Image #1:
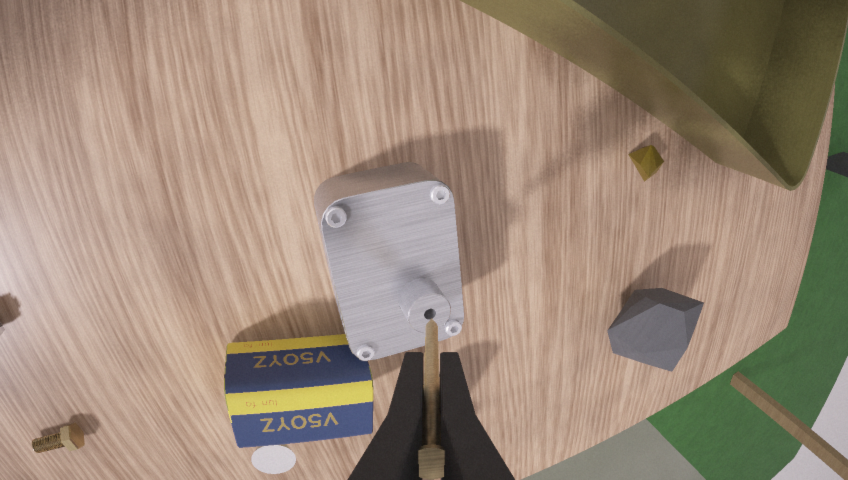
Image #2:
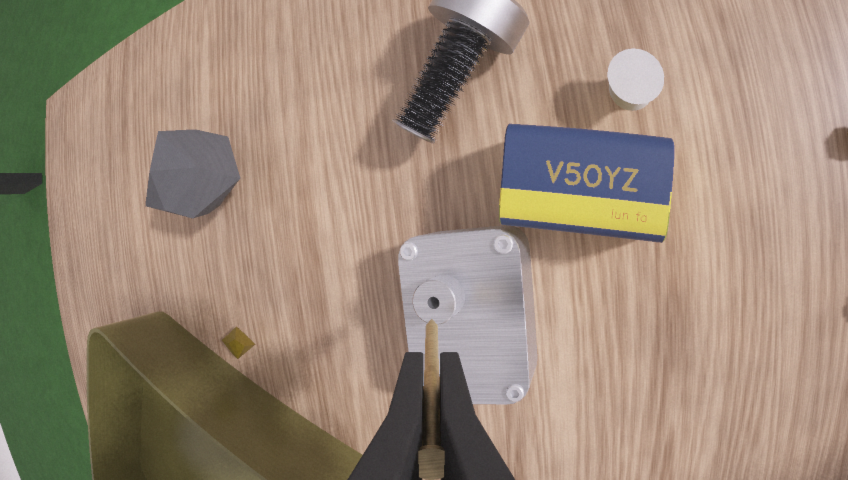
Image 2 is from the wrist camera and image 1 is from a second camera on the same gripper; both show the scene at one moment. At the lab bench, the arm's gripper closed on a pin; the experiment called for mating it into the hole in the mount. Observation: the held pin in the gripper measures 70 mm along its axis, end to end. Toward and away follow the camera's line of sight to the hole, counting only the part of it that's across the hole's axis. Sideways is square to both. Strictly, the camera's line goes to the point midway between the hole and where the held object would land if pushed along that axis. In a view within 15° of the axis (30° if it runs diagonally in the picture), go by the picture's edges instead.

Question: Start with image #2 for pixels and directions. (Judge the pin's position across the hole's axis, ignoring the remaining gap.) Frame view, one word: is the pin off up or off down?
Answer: down
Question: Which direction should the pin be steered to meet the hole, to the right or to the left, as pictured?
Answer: It should be steered to the left.
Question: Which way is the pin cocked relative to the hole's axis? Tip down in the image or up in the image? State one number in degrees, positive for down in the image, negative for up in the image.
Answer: -9
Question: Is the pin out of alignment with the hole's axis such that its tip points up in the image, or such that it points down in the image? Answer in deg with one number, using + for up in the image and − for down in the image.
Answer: +9
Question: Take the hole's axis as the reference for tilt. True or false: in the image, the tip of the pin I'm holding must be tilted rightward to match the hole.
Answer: True
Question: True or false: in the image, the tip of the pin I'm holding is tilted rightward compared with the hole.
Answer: False
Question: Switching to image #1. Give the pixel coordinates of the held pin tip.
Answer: [431, 319]
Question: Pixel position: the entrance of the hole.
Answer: [430, 314]
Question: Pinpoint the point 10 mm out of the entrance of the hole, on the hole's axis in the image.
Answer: [439, 329]
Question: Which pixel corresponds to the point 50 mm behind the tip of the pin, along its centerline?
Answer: [431, 406]
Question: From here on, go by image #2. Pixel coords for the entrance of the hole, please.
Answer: [433, 302]
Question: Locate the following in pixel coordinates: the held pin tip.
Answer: [431, 319]
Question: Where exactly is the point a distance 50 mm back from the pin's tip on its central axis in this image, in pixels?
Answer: [431, 406]
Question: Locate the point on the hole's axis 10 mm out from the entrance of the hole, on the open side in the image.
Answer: [423, 309]
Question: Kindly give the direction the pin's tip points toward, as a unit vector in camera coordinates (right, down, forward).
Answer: [0.00, -0.25, 0.97]
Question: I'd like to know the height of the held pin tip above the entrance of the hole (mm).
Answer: 8.7 mm
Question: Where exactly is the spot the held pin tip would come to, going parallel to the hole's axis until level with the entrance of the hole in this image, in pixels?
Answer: [439, 313]
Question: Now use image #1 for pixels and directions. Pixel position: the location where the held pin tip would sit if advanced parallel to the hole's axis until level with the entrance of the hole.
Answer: [423, 306]
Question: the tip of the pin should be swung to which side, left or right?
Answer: left
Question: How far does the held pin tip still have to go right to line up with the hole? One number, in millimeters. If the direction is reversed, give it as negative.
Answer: +0.5
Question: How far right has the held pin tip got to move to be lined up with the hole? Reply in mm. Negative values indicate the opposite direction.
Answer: +0.5
